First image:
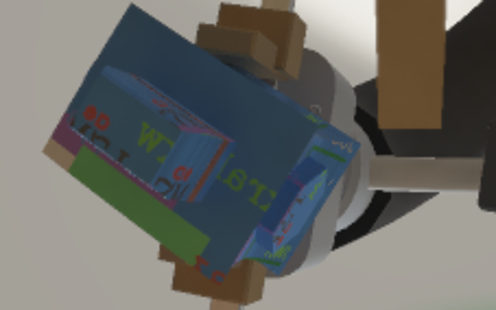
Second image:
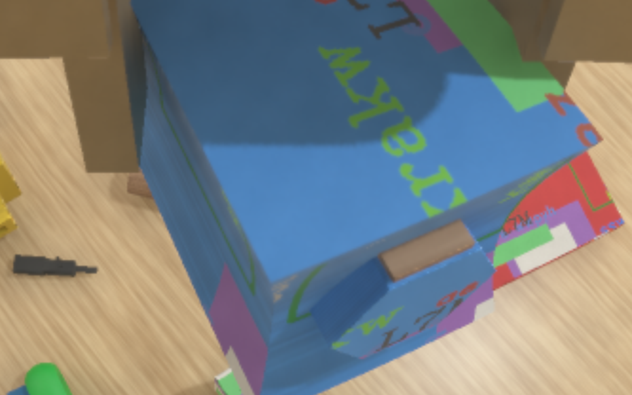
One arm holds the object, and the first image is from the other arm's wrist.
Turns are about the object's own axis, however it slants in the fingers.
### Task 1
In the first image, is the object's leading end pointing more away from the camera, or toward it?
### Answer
toward
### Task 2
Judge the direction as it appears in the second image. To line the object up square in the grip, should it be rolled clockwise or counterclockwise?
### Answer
clockwise
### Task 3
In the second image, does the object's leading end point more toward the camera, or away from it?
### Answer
away
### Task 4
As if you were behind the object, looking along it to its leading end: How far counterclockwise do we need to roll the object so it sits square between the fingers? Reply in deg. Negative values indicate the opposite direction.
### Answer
-23
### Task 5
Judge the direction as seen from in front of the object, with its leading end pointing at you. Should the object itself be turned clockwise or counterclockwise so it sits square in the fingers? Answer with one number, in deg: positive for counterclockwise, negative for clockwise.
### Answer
23
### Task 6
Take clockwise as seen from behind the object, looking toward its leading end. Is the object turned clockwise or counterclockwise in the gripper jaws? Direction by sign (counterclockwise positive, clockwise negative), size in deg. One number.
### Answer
23
